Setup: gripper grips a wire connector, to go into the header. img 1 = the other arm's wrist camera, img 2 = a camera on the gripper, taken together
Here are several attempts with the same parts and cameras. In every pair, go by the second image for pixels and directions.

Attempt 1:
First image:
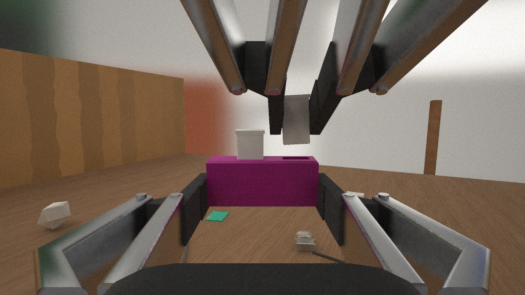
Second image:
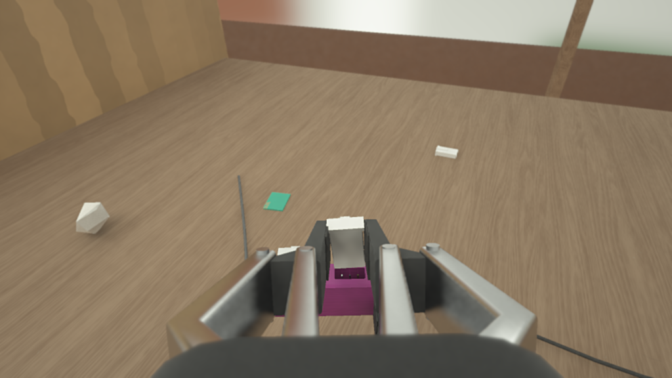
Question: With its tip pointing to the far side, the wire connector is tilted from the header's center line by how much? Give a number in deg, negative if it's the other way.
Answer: 0.0

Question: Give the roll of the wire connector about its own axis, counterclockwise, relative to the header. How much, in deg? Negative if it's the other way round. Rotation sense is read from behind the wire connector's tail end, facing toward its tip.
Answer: 0.0

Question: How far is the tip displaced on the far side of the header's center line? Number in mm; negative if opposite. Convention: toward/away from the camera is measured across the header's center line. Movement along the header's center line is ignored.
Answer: -0.3

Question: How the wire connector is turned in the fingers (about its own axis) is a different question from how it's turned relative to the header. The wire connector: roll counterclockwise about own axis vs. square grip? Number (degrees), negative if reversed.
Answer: 0.0

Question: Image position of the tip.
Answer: (349, 262)

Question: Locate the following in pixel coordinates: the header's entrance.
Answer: (349, 273)

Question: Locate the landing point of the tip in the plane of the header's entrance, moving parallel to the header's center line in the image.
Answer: (349, 273)

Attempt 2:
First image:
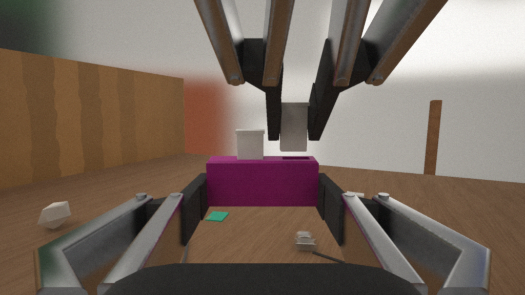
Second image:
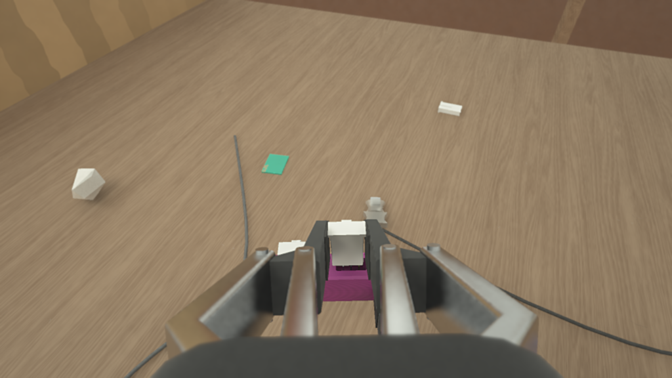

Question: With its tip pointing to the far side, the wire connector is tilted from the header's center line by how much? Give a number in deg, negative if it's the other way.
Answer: 0.0

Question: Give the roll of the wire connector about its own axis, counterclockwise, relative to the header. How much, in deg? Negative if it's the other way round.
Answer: 0.0

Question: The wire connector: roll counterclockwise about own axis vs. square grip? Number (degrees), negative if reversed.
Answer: 0.0

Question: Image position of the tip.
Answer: (347, 259)

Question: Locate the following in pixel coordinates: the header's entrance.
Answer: (351, 264)

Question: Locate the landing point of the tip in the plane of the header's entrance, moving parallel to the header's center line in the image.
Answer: (347, 264)

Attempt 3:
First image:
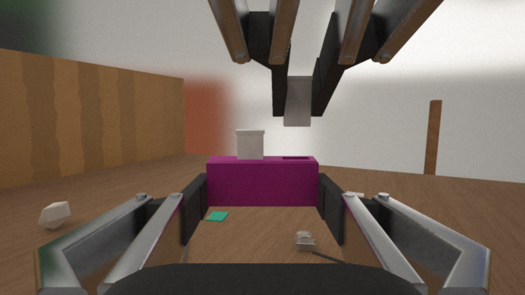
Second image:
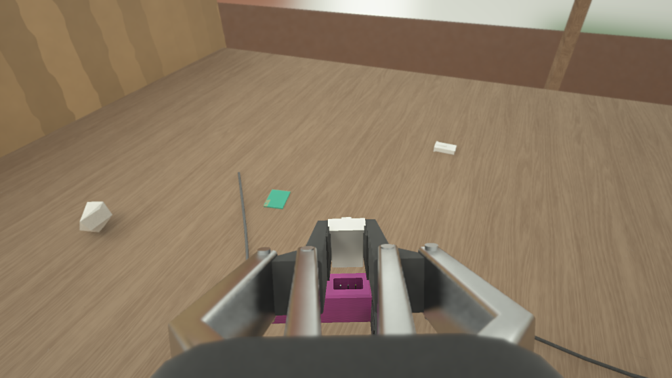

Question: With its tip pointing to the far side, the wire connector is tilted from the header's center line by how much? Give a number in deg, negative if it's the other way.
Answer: -0.2

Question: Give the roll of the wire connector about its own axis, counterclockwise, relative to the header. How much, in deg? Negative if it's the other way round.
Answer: 0.0

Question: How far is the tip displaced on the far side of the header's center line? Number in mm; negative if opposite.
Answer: 0.0

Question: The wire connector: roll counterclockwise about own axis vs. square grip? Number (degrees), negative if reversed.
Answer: 0.0

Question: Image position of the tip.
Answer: (347, 262)

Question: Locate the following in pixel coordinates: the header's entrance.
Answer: (348, 283)

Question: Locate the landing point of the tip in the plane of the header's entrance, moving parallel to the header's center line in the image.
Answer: (348, 283)
